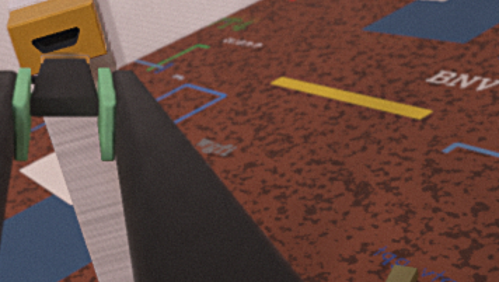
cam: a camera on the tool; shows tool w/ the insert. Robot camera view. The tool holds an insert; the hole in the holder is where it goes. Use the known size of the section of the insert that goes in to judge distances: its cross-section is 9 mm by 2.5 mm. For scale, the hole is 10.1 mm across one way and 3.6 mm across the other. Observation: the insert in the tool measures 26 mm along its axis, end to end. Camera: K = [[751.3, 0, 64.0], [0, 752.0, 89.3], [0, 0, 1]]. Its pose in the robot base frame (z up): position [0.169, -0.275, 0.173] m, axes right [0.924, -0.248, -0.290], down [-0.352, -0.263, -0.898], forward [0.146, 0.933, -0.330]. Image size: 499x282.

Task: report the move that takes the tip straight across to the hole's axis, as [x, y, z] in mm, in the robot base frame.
[-1.2, 0.3, 1.4]

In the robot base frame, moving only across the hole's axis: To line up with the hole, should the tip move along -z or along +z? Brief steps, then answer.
Move right ≈ -1.6 mm, along [0.92, -0.25, -0.30]
Move farther from the camera ≈ -0.9 mm, along [-0.29, 0.08, -0.95]
z: -1.6 × -0.3 + -0.9 × -0.95 = 1.3 mm
=> +z

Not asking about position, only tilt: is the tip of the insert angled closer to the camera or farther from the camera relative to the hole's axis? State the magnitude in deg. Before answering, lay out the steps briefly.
If it were straight, the insert would be seen about 18° from end-on
It's seen about 18° from end-on
Its back end leans 18 - 18 = 0°
=> 0°

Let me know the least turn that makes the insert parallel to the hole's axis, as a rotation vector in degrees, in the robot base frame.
[0, 0, 0]

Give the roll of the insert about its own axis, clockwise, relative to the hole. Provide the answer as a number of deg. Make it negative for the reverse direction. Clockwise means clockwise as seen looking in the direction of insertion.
17

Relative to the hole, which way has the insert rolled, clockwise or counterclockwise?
clockwise

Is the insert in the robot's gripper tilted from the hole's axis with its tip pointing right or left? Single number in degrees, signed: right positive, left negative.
0

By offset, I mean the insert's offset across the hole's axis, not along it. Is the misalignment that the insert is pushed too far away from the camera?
Yes
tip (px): [65, 56]
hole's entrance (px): [57, 41]
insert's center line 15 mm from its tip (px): [64, 82]
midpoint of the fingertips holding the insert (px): [64, 94]
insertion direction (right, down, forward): [0.00, -0.34, 0.94]
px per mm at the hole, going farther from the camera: 4.8
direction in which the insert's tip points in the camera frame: [0.01, -0.35, 0.94]
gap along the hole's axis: 6.8 mm
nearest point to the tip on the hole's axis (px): [56, 51]
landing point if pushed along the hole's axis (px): [65, 45]
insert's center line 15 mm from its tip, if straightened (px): [65, 82]
